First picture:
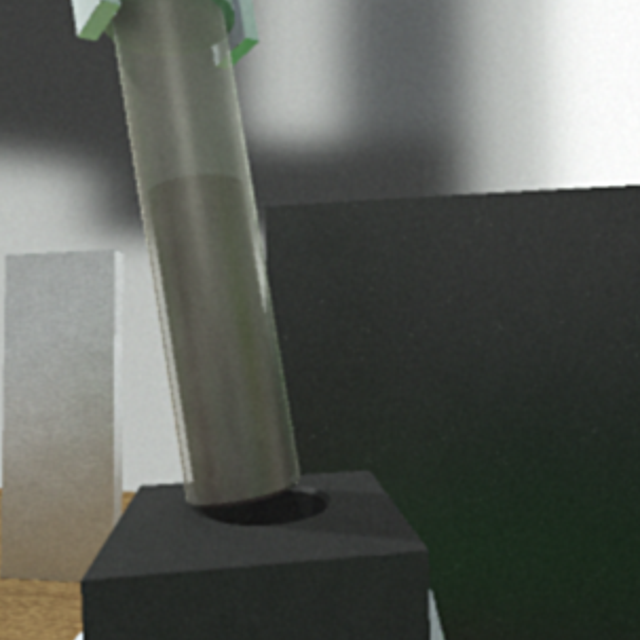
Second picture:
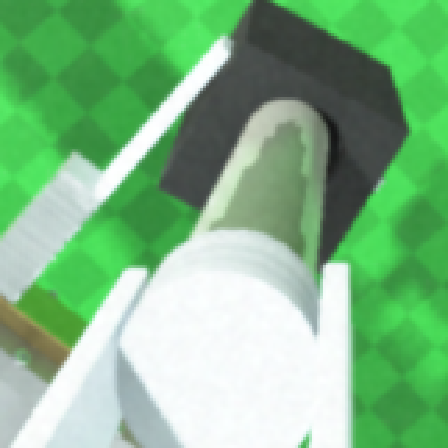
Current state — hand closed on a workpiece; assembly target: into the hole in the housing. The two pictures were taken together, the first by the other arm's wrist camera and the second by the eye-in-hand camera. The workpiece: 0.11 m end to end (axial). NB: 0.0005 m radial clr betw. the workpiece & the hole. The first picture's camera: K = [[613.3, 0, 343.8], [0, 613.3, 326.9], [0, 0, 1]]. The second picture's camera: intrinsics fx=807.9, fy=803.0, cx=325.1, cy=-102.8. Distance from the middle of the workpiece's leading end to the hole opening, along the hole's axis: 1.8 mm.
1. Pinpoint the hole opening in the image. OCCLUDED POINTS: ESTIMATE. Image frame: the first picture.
(268, 503)
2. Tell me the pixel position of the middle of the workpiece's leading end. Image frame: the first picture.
(245, 493)
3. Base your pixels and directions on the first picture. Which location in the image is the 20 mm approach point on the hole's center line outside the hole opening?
(265, 400)
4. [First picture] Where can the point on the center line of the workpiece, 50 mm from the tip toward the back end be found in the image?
(204, 241)
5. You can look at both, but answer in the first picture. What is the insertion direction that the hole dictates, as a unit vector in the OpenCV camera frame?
[0.02, 1.00, 0.03]
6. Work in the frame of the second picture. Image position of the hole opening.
(298, 148)
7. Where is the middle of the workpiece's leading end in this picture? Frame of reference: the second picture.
(286, 140)
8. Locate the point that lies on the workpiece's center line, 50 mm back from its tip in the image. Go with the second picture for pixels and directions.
(266, 208)
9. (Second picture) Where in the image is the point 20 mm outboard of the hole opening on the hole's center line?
(298, 185)
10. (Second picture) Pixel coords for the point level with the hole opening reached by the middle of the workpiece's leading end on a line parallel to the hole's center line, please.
(286, 137)
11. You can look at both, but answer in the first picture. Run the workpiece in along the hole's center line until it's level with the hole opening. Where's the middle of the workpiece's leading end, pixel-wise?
(245, 502)
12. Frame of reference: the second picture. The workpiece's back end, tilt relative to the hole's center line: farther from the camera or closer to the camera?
closer
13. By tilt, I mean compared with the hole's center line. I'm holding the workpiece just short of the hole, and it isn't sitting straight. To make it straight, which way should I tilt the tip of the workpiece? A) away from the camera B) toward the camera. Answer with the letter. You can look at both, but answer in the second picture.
B
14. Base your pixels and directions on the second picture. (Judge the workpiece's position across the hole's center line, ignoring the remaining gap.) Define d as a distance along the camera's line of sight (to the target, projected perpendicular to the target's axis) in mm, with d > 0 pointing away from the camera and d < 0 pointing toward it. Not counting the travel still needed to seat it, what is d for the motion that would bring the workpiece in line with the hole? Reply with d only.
3.1
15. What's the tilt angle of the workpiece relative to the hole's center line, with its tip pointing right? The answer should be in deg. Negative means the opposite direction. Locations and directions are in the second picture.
4
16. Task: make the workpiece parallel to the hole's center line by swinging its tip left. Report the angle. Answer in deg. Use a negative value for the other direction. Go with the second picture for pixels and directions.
4
